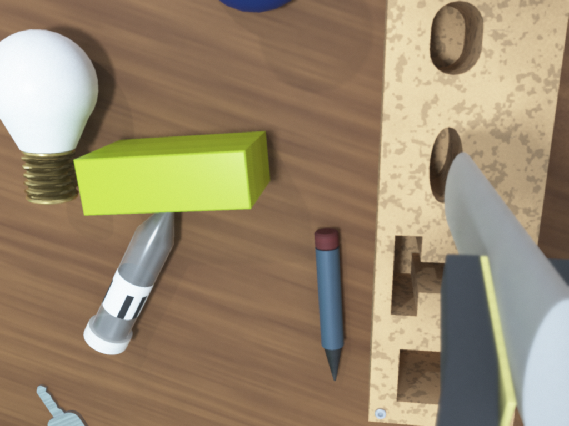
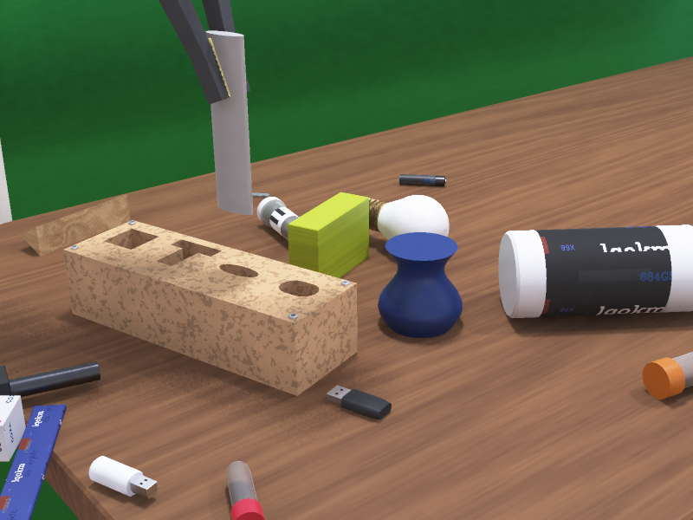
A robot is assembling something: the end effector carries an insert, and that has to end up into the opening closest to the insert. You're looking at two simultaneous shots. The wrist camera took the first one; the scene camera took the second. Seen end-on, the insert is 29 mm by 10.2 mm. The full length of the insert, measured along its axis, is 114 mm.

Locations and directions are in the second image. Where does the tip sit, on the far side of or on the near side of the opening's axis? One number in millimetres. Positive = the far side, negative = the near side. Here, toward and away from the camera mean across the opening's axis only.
0.1

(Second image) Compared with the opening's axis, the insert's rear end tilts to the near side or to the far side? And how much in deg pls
0.0°

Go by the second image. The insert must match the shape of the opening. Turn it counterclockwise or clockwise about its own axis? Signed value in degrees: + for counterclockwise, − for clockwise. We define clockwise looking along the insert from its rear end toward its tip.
0.0
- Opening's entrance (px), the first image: (445, 166)
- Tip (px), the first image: (459, 193)
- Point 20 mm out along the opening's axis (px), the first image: (452, 177)
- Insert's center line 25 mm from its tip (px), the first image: (471, 215)
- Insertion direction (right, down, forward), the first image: [0.14, -0.30, 0.94]
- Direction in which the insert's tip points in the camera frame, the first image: [0.13, -0.30, 0.94]
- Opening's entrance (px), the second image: (238, 270)
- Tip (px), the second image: (235, 210)
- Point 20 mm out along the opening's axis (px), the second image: (237, 243)
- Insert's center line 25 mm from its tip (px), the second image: (233, 173)
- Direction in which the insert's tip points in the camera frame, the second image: [0.01, 0.91, 0.41]
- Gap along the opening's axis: 43.4 mm
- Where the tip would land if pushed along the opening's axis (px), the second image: (238, 270)
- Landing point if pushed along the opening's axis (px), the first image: (445, 165)
